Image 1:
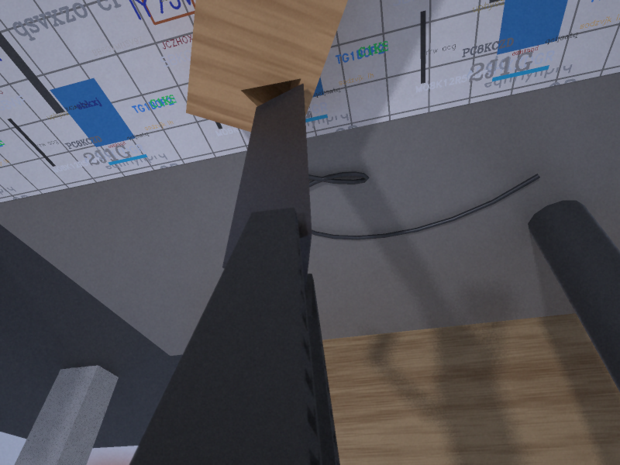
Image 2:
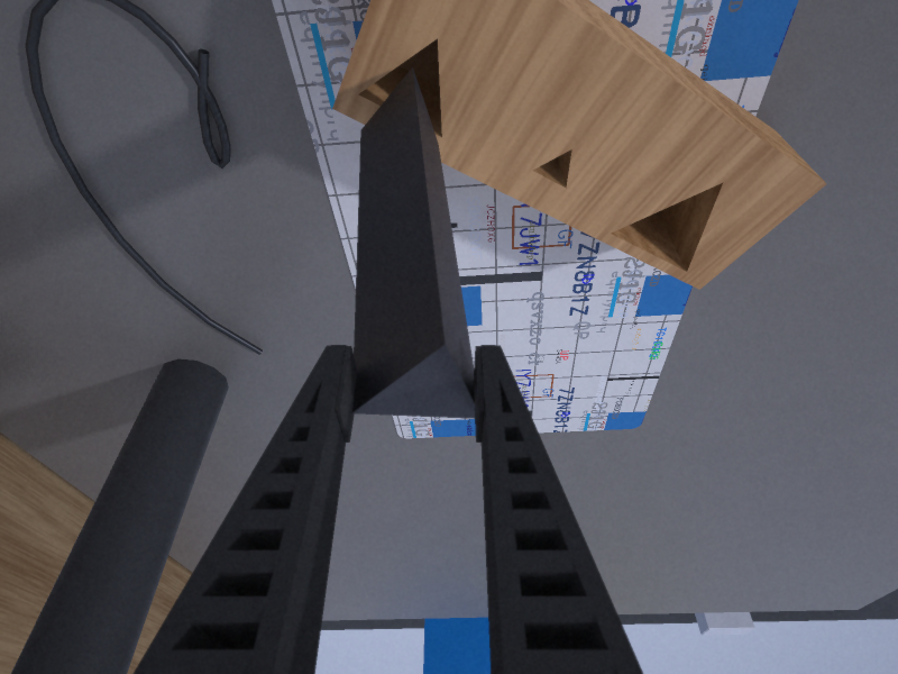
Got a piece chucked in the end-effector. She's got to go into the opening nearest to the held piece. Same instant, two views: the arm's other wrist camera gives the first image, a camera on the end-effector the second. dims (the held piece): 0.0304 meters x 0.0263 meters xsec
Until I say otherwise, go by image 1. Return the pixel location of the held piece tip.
[286, 109]
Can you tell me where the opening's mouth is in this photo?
[275, 101]
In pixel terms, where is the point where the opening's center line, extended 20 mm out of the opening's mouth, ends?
[272, 119]
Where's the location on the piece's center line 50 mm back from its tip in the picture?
[284, 151]
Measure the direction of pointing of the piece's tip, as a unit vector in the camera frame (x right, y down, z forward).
[-0.03, -0.66, 0.75]
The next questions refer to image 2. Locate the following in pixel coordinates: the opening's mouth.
[412, 92]
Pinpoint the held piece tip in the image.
[404, 115]
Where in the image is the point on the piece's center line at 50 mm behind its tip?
[410, 192]
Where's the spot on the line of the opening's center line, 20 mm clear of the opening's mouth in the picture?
[409, 116]
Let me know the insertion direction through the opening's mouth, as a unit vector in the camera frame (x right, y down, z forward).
[0.00, -0.74, 0.68]
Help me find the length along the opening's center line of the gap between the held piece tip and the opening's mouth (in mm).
5 mm
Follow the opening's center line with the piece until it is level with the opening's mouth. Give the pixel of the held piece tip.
[404, 109]
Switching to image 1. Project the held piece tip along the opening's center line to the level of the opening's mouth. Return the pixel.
[287, 105]
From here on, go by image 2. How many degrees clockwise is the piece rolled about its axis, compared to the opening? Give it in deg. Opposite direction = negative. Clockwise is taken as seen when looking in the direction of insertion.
-15
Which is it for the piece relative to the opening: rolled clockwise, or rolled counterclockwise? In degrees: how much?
counterclockwise, 15°
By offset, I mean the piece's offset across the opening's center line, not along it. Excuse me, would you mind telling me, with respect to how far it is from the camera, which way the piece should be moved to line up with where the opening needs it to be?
Nearer the camera
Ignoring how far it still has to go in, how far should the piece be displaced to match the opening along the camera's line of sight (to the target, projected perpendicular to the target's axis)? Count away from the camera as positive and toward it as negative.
-7 mm
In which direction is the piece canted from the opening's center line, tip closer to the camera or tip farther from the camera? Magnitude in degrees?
closer, 2°
